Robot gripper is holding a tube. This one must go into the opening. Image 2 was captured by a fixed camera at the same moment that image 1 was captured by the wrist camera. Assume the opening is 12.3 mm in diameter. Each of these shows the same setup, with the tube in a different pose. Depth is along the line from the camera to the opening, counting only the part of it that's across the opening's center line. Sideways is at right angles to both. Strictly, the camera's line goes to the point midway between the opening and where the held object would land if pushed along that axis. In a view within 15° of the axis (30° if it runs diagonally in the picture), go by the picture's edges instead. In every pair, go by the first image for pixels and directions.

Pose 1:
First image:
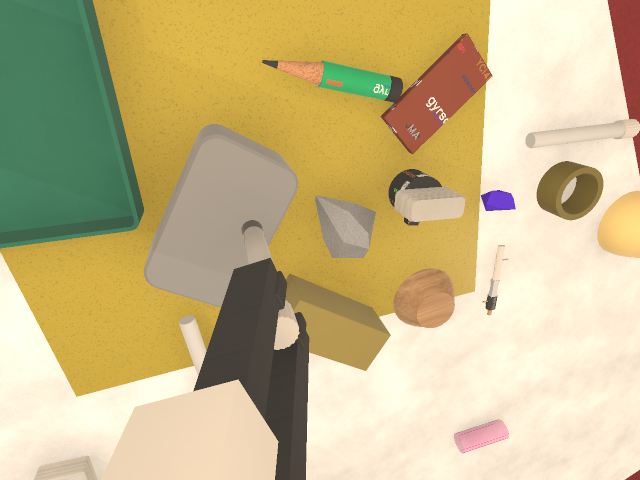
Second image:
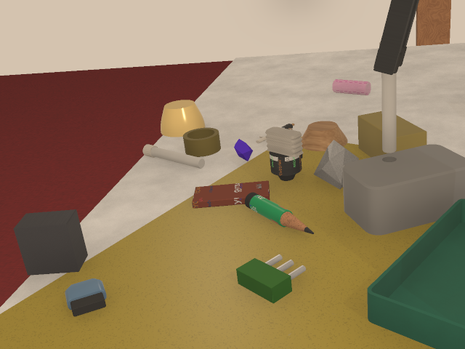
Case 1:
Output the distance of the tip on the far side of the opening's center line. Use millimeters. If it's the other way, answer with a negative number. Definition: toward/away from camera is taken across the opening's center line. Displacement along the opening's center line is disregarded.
0.0
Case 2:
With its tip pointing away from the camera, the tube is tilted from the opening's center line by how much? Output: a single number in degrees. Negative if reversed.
0.0
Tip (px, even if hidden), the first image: (253, 235)
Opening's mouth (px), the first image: (252, 229)
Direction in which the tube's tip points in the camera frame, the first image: [-0.25, -0.39, 0.89]

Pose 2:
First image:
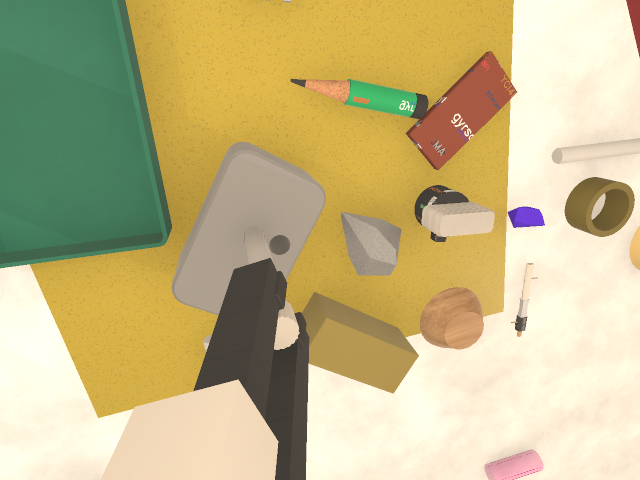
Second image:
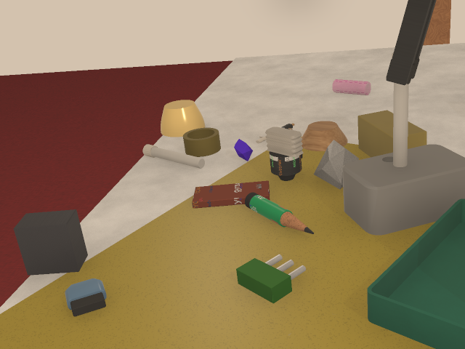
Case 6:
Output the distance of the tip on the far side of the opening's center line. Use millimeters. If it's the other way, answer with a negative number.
-10.4
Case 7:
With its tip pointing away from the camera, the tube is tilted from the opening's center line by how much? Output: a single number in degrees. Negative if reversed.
-4.3
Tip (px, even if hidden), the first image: (253, 235)
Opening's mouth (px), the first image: (279, 245)
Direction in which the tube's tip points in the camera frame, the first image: [-0.25, -0.39, 0.89]

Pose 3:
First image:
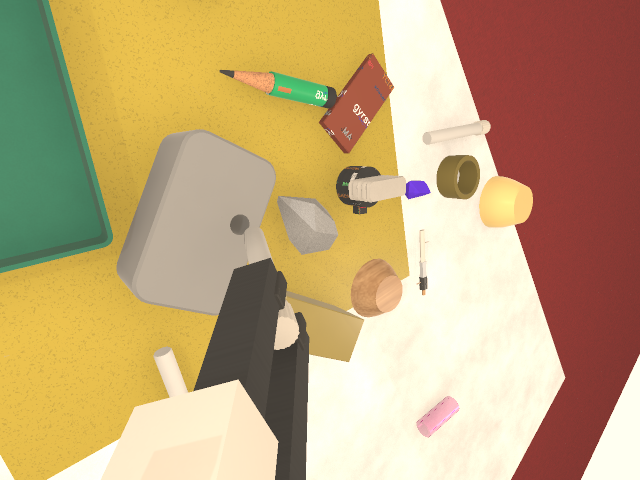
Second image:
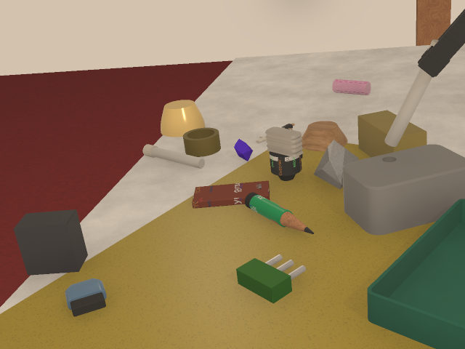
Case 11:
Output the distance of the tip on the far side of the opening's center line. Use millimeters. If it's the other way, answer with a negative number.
3.6
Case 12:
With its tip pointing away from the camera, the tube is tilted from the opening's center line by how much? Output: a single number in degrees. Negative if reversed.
15.9
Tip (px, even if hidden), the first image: (253, 235)
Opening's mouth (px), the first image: (239, 224)
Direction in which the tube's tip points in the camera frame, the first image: [-0.25, -0.39, 0.89]

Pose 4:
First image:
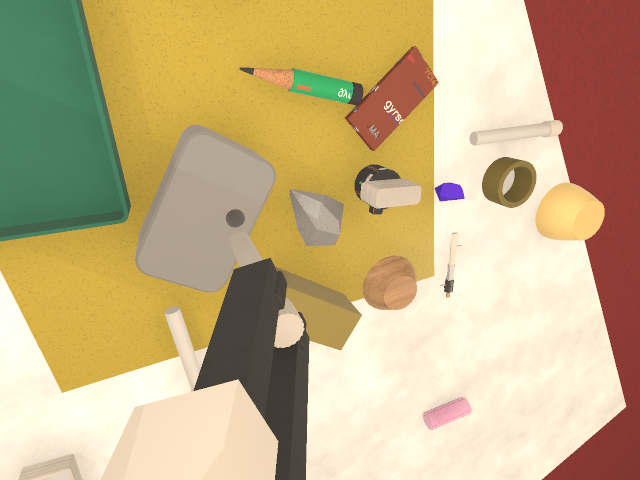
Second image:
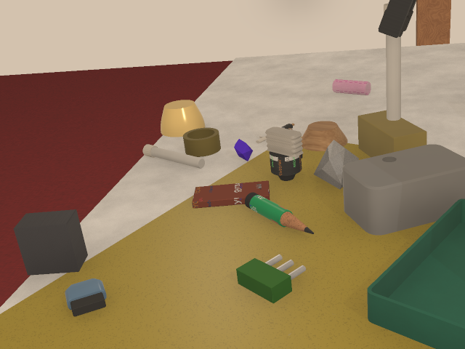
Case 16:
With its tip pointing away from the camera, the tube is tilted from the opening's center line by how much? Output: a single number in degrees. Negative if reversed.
-0.1
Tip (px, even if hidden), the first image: (240, 241)
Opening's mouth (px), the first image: (235, 218)
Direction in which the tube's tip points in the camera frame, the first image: [-0.35, -0.35, 0.87]
